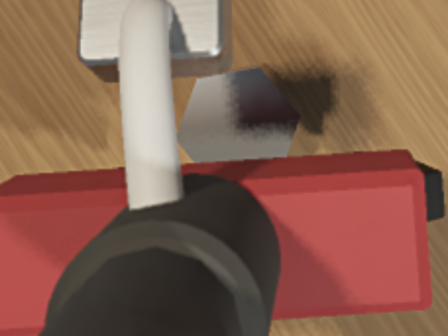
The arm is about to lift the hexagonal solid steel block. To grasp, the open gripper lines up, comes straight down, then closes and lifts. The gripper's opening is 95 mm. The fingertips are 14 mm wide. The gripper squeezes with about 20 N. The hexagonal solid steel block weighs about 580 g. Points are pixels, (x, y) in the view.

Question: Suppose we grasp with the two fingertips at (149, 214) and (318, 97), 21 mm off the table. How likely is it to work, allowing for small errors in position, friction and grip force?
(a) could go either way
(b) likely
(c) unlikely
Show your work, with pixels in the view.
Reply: Way in: clear.
The fingers overlap it by 13 mm from their tips.
Width at the pads: 50 mm
Once gripped, the pads press on it head-on.
Weight: about 580 g
Center of mass: (241, 122), 10 mm horizontally from the middle of where it's gripped
The pads can hold that.
Answer: b
